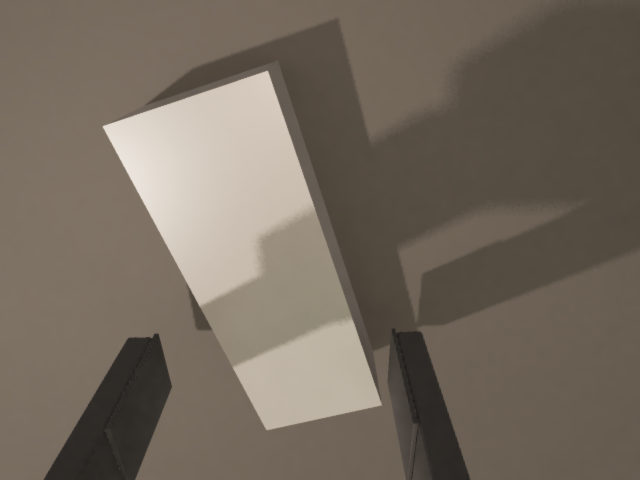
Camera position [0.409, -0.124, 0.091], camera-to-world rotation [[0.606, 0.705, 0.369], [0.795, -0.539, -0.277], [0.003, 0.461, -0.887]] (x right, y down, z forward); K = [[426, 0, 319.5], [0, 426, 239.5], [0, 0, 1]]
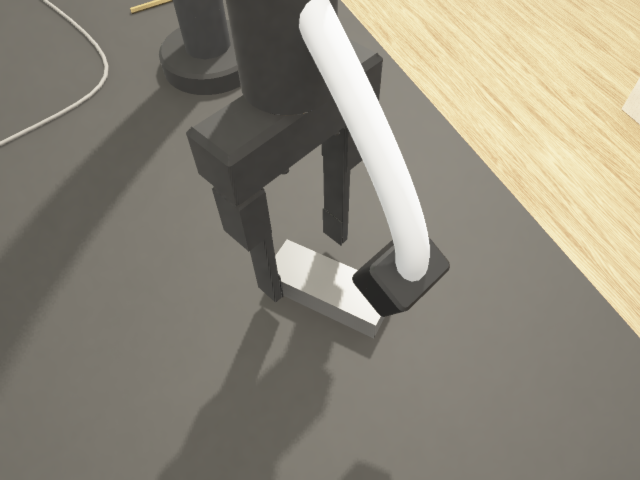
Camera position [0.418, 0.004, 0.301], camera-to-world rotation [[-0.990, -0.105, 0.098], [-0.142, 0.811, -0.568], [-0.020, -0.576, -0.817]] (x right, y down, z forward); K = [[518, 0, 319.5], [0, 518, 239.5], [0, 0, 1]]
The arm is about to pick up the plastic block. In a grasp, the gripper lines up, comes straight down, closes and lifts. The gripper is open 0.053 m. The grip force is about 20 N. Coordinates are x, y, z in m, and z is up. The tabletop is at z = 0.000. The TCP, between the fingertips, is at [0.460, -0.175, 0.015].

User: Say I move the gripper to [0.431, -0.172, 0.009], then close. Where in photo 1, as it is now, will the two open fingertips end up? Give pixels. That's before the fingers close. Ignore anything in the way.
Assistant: [85, 258] and [323, 252]

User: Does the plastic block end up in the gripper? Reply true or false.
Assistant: false

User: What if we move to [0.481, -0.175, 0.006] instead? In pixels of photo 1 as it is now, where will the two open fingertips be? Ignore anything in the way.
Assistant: [231, 383] and [425, 379]
